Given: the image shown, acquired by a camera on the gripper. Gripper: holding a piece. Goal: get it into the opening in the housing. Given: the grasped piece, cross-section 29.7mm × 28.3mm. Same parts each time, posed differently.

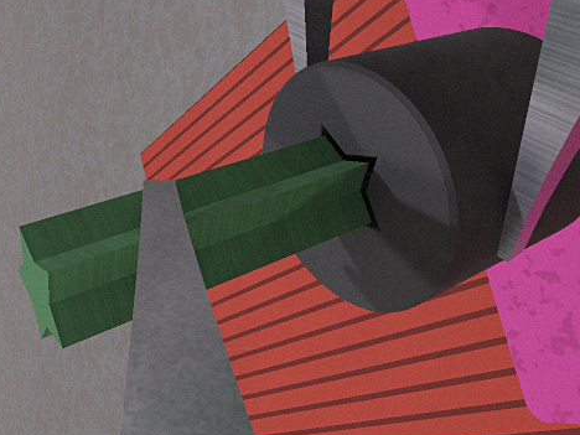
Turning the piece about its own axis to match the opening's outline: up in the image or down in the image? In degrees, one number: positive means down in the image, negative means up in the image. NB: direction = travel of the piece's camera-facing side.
0.0
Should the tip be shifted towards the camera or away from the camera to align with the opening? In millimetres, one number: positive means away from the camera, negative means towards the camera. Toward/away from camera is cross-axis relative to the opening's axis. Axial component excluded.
0.0
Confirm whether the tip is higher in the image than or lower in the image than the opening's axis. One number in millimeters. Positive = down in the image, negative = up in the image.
0.0
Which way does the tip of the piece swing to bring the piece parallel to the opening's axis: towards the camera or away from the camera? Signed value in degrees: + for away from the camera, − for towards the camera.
0.0
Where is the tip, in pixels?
(338, 184)

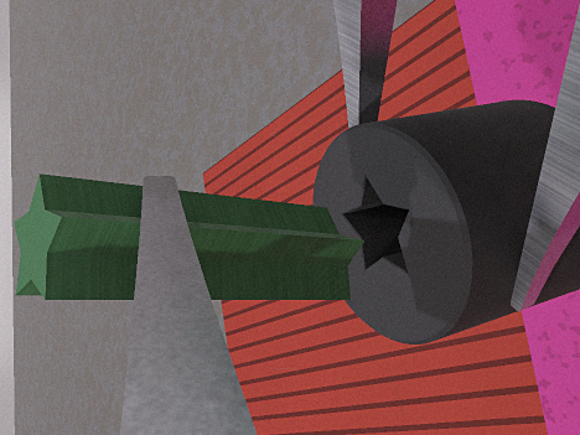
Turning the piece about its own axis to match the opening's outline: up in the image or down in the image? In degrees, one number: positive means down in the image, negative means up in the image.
0.0
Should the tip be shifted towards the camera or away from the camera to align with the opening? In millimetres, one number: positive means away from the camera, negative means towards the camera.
13.3
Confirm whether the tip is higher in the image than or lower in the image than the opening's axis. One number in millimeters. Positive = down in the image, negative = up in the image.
5.1
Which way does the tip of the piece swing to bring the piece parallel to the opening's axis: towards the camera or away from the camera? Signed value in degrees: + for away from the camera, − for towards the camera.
-14.5
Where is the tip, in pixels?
(327, 256)
